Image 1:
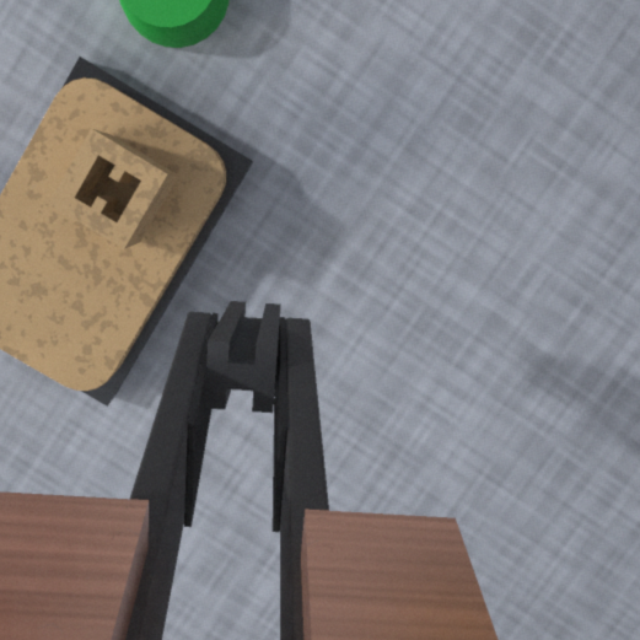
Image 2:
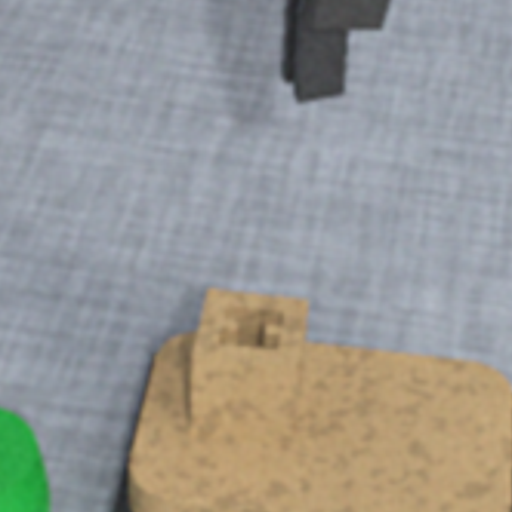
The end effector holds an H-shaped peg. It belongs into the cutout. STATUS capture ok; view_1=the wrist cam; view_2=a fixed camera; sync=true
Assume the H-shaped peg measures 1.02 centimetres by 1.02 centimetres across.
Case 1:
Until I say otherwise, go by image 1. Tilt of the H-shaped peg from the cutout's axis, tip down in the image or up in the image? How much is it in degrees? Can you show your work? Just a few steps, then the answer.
Tip at [254, 327]
30 mm back along its center line: [245, 357]
If it were straight, that would be at [249, 359]
The difference has a component of 1.9 px up in the image
At about 5.93 px/mm, that's 1.9 / 5.93 = 0.3 mm
Its back end leans asin(0.3 / 30) = 1° that way, so its tip points down in the image
Final answer: Down, 1 degree
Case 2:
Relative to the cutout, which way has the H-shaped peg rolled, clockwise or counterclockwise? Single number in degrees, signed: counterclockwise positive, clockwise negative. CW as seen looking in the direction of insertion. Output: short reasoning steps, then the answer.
Across its tip, its midline runs from [229, 325] to [279, 329]
Matched to the cutout, that would run from [232, 314] to [275, 340]
So it's rolled about 27° counterclockwise
Final answer: 27
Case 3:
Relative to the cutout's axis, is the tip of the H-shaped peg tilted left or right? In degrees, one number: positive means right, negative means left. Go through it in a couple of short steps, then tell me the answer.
Tip at [254, 327]
30 mm back along its center line: [245, 357]
If it were straight, that would be at [249, 359]
The difference has a component of 3.1 px left
At about 6.04 px/mm, that's 3.1 / 6.04 = 0.5 mm
Its back end leans asin(0.5 / 30) = 1° that way, so its tip points right
Final answer: 1
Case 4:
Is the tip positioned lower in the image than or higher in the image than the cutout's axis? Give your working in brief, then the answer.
Tip at [254, 327], cutout at [107, 189]
Gap along the axis ≈ 28.9 mm
Pushed straight in, it lands at [257, 305]
Its miss has a component of 116.8 px down in the image
Scale that way ≈ 4.19 px/mm
Offset = 116.8 / 4.19 = 27.9 mm
Final answer: Lower
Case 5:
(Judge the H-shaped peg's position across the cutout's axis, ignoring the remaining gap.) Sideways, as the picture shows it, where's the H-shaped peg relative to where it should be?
Too far right
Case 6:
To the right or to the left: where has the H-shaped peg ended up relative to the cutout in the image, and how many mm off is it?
To the right, 35.3 mm
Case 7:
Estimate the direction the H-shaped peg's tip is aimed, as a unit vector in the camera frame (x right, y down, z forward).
[0.02, -0.10, 0.99]
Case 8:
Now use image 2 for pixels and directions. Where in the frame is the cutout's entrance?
[251, 327]
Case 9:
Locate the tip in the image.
[312, 85]
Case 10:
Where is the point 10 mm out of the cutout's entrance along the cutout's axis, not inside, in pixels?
[254, 289]
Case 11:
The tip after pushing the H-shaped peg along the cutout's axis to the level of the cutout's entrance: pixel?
[304, 194]
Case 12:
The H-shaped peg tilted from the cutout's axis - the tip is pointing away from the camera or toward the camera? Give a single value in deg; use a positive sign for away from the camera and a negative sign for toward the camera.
1
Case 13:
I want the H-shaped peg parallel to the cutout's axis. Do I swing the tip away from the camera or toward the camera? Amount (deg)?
Toward, 1 degree
